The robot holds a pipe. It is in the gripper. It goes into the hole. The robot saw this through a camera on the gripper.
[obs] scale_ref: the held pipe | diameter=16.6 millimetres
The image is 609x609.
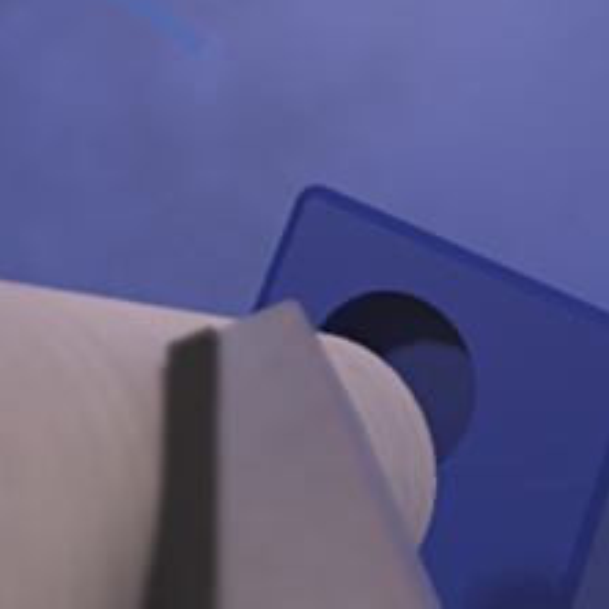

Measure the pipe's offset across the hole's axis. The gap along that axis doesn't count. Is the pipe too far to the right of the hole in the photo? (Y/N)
Y
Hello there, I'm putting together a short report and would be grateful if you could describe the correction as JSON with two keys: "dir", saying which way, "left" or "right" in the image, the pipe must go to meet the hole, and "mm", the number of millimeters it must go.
{"dir": "left", "mm": 4}
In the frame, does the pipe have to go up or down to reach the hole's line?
It has to go up in the frame.
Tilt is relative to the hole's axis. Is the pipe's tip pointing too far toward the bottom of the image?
Yes
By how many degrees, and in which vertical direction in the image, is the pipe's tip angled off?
2° down
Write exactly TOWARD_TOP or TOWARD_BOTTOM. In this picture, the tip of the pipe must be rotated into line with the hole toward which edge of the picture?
TOWARD_TOP
